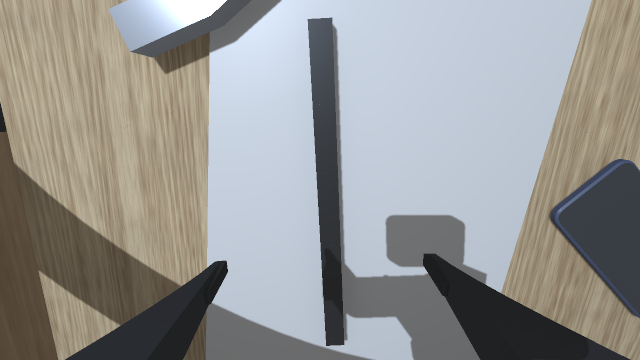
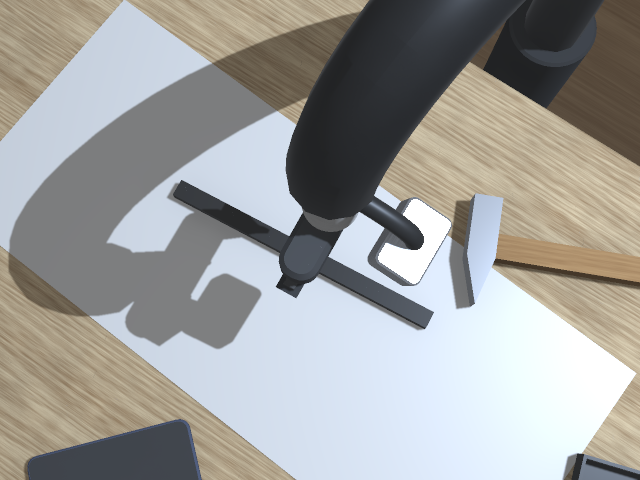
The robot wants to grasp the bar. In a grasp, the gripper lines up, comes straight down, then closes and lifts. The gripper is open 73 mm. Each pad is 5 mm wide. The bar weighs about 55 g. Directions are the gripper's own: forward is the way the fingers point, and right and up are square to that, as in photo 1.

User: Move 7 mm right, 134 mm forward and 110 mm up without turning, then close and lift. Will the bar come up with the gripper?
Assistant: Yes.
